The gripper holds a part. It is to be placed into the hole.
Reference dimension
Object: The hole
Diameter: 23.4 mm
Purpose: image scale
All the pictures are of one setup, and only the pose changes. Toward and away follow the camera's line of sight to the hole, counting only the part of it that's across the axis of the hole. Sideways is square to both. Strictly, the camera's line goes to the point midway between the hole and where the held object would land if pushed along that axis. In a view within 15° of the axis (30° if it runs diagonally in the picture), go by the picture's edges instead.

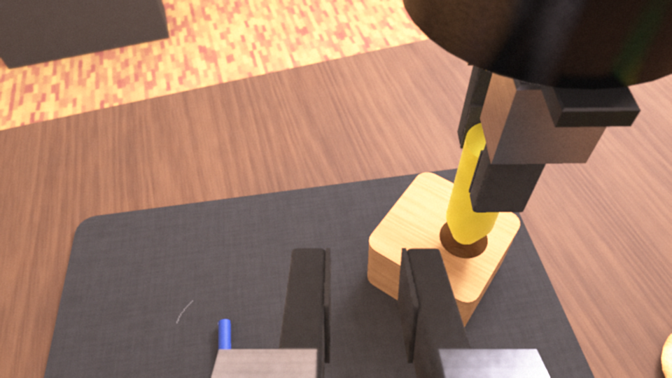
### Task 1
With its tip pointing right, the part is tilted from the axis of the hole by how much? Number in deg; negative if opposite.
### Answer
0

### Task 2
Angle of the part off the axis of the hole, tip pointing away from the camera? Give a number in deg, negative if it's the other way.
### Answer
0

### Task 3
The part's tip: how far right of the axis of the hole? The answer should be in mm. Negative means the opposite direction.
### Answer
0.0

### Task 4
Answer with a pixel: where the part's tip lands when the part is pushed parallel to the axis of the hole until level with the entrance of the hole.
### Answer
[463, 237]

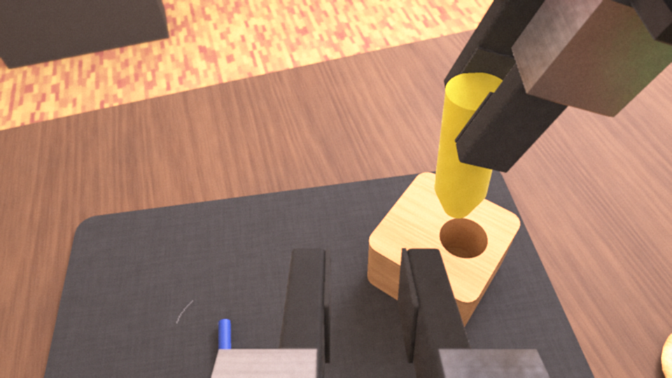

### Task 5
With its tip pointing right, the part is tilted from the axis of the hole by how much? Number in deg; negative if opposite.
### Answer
+4

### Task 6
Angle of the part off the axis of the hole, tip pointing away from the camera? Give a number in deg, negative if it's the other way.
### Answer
-3

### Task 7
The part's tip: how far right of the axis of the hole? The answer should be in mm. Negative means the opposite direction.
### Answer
-6.8

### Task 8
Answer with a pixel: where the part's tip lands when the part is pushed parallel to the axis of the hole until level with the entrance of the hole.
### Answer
[448, 238]

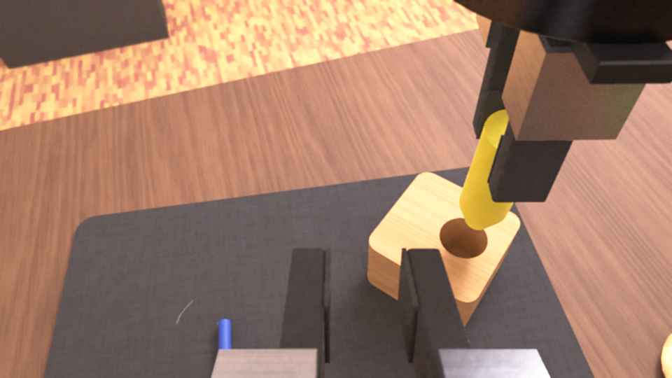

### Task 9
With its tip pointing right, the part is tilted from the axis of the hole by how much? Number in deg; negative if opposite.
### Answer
-2

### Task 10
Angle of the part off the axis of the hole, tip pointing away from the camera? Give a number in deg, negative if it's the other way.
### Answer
+4

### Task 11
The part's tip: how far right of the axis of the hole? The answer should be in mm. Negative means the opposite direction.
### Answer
+3.3

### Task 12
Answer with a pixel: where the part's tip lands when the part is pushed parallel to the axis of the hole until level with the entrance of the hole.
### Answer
[473, 231]

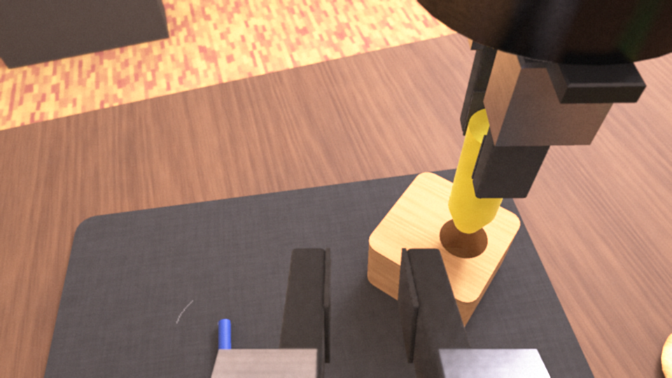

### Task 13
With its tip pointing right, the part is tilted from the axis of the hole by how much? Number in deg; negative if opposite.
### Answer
0

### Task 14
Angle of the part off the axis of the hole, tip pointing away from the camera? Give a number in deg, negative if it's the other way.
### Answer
0

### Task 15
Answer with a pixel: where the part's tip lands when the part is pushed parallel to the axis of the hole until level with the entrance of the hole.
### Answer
[464, 231]

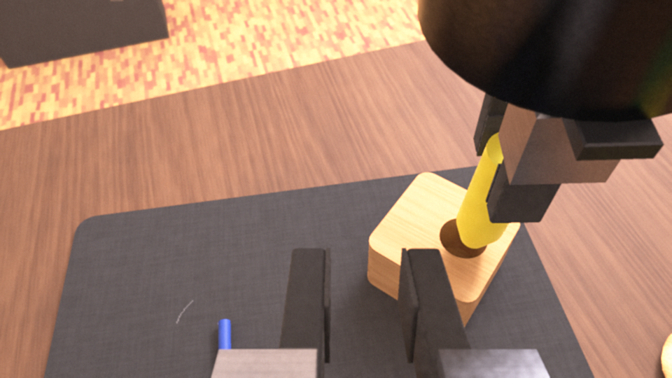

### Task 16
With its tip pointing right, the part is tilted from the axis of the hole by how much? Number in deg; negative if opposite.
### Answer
-4

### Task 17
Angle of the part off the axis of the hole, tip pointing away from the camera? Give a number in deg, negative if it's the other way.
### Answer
+1

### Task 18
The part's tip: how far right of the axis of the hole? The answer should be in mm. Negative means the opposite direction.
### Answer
+4.1

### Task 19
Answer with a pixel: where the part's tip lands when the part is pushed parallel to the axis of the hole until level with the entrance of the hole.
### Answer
[472, 239]

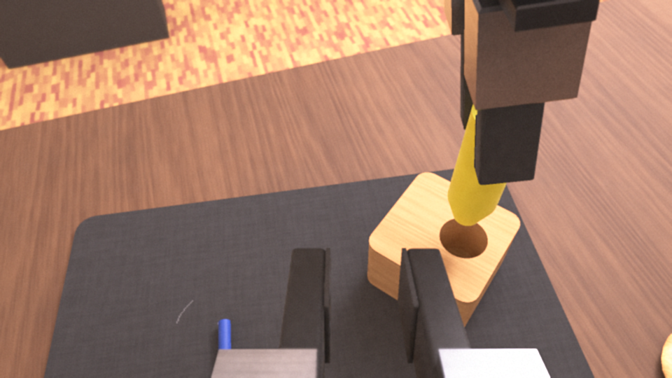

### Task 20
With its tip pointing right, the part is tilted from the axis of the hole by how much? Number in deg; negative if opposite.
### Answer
-1

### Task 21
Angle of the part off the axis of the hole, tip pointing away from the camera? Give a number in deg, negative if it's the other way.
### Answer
-1

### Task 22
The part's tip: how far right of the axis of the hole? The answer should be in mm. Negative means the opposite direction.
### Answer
-2.1

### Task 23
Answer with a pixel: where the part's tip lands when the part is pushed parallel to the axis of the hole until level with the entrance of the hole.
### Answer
[460, 232]
